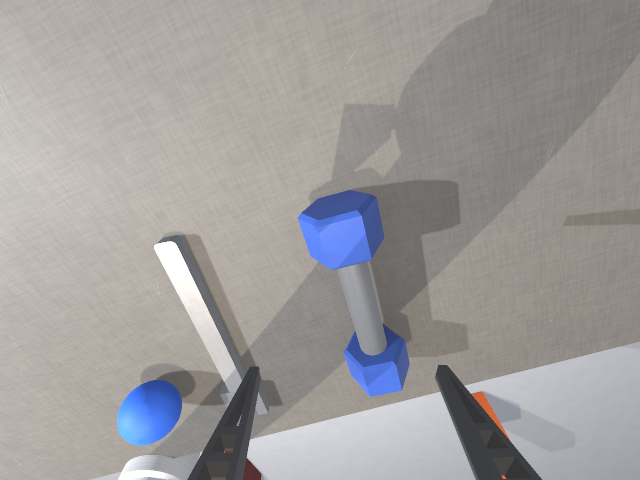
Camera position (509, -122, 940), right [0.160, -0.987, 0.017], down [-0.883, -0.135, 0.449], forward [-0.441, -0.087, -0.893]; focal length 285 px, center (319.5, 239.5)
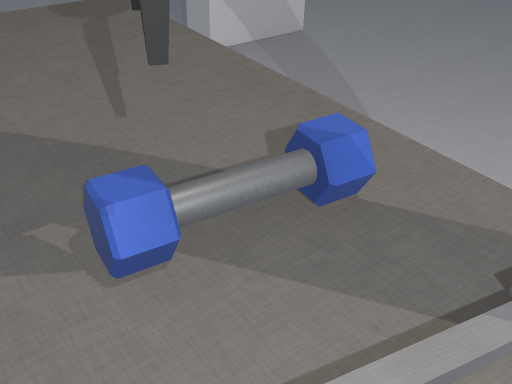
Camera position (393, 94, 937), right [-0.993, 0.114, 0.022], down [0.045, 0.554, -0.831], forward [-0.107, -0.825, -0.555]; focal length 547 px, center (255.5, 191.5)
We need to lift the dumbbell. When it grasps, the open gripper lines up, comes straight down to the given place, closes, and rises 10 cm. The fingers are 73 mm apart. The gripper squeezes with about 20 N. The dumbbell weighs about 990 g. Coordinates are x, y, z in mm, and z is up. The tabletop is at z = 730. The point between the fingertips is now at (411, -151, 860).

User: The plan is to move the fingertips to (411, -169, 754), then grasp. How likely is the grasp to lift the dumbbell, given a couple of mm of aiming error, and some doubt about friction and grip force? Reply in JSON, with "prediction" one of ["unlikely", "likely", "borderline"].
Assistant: {"prediction": "borderline"}
